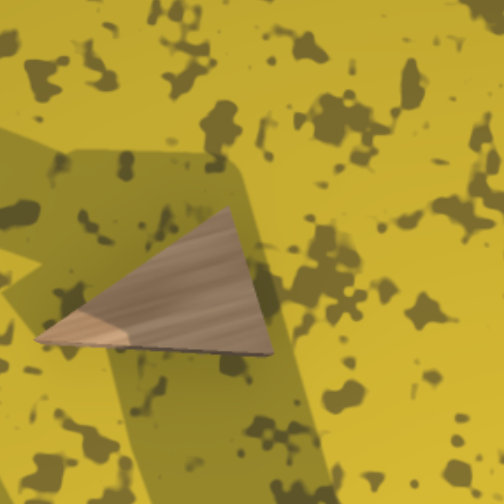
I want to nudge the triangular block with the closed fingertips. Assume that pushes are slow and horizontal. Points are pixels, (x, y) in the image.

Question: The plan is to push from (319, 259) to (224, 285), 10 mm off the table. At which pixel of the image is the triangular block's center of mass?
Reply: (178, 302)

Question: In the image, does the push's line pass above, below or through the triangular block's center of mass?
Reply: Through it

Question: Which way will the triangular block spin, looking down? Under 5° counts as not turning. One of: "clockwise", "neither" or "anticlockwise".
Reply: neither
